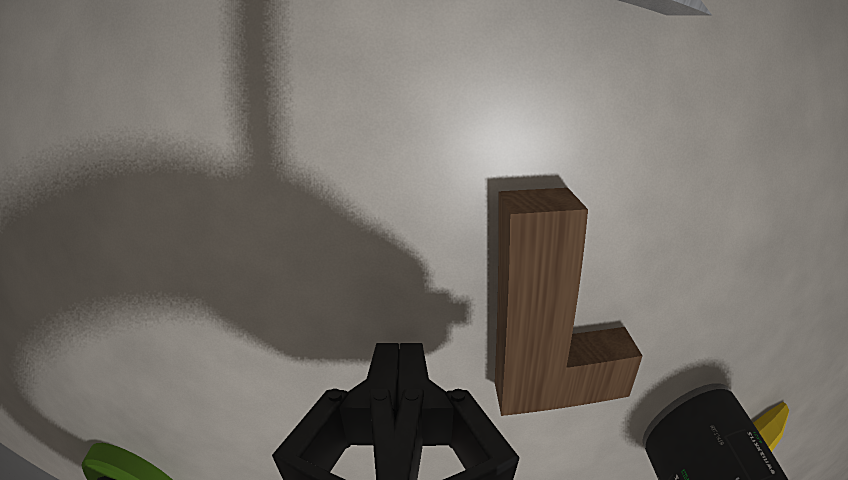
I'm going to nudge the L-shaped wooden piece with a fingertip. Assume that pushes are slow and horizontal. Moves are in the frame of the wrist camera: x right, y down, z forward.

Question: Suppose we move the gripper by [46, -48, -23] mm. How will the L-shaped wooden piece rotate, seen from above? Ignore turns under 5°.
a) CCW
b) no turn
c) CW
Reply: c

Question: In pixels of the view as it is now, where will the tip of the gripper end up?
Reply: [531, 243]

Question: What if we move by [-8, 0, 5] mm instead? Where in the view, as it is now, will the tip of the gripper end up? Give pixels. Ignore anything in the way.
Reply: [381, 359]

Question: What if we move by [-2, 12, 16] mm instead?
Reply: [397, 378]
